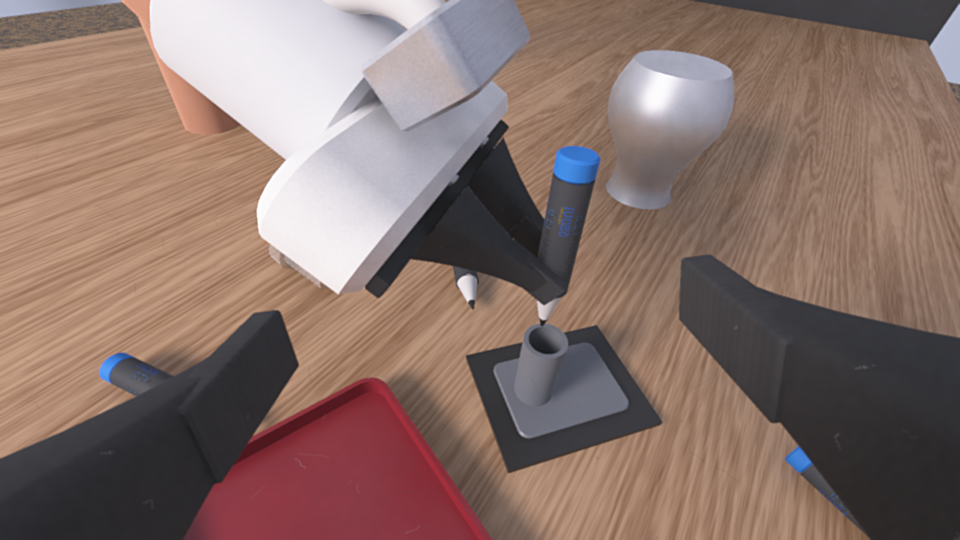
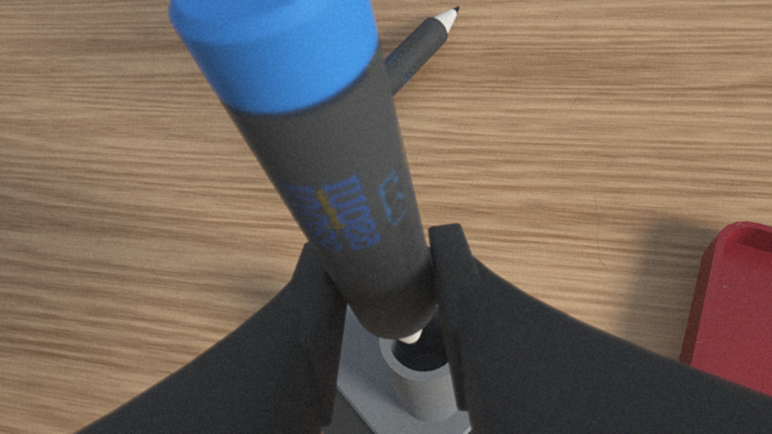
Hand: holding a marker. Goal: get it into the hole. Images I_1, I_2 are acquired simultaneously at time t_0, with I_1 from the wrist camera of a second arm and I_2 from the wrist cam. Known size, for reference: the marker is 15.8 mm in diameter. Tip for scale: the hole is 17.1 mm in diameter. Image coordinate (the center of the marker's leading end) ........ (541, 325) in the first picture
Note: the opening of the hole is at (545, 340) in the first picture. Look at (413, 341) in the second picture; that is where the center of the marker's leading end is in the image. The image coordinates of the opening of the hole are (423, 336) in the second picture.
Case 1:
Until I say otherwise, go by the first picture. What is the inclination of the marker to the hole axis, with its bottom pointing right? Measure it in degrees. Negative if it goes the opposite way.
1

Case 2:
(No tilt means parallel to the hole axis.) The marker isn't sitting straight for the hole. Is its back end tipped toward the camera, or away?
Away

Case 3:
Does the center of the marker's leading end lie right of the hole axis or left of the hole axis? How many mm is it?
left, 3.5 mm

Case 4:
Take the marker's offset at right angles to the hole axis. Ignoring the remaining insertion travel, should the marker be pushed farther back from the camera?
No.

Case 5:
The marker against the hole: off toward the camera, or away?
away
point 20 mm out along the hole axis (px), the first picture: (552, 312)
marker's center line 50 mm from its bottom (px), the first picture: (560, 239)
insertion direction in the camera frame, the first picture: [-0.06, 0.74, 0.67]
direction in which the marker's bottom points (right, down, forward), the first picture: [-0.07, 0.79, 0.61]
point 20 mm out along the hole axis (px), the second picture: (418, 301)
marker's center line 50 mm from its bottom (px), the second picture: (364, 224)
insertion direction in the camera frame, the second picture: [0.12, 0.57, 0.81]
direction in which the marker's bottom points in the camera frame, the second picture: [0.18, 0.55, 0.82]
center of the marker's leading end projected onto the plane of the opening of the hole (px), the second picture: (415, 352)
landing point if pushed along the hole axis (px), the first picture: (539, 334)

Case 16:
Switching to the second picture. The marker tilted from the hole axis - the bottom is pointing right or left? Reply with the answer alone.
right

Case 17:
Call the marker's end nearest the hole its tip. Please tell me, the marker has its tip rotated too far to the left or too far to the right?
Too far to the right.

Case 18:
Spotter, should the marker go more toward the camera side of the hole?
No
